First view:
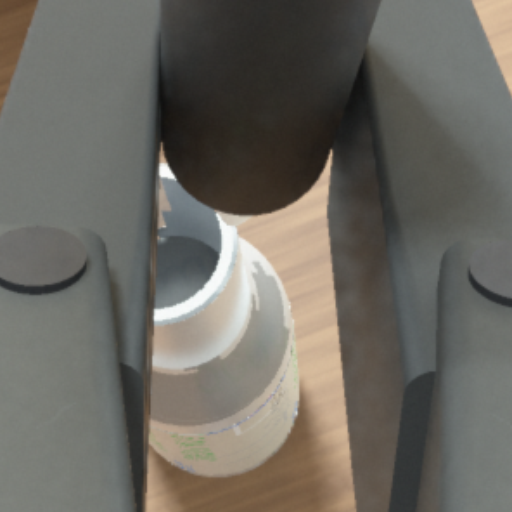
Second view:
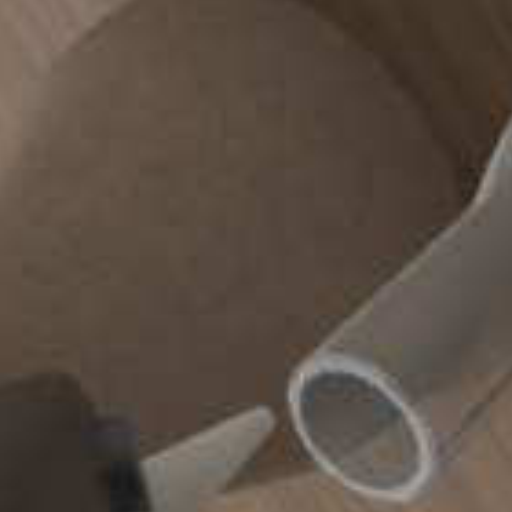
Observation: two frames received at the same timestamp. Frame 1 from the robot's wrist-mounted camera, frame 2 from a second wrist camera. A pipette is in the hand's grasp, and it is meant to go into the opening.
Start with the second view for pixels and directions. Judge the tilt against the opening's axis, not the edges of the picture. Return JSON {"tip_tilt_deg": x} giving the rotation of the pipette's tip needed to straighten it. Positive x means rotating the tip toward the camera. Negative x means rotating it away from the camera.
{"tip_tilt_deg": 3.4}
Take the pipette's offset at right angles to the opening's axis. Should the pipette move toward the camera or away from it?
away
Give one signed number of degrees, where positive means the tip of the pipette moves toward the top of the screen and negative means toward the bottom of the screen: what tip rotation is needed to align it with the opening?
4.0
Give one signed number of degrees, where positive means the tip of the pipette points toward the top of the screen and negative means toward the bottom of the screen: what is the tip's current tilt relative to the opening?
-4.0
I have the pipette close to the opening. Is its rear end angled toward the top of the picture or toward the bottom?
Top
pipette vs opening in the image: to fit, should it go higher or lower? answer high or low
low
